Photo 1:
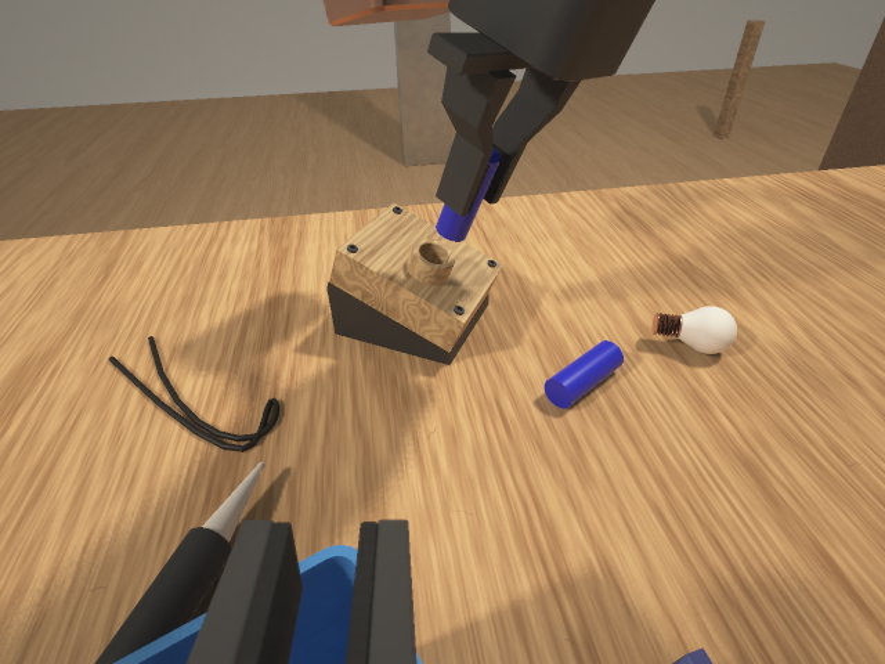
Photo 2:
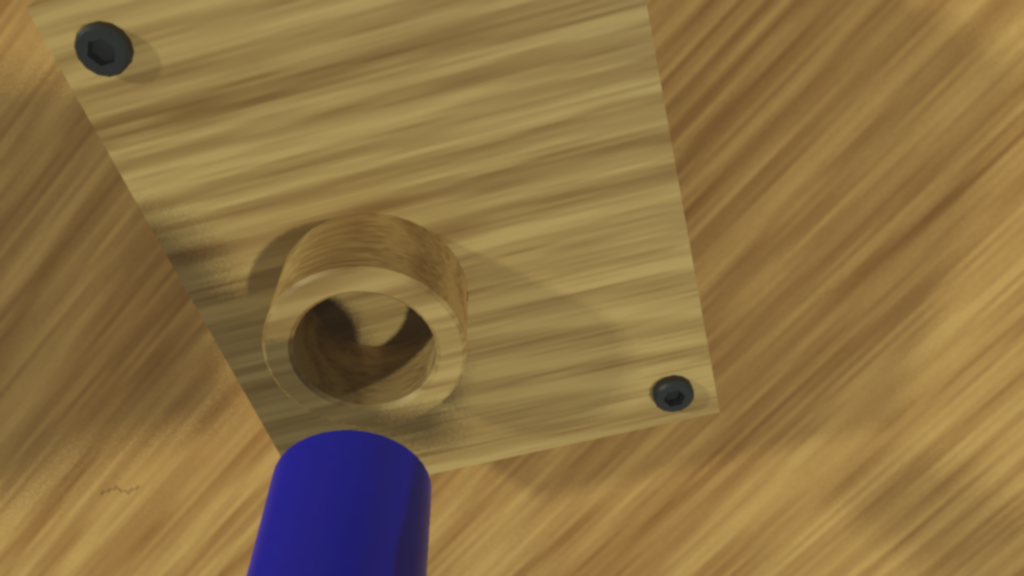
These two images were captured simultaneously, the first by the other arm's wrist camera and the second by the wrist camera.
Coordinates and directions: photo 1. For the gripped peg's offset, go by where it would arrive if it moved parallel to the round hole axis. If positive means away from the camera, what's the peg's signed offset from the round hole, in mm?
-1.5 mm

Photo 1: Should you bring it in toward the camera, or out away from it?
Out away from it

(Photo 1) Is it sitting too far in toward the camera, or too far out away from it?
Too far in toward the camera

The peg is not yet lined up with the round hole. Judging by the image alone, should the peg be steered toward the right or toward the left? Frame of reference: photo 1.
Toward the left

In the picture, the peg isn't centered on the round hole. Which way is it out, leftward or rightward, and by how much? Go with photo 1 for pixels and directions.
Rightward, 3.4 mm

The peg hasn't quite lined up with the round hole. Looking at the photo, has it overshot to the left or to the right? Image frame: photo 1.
It has overshot to the right.
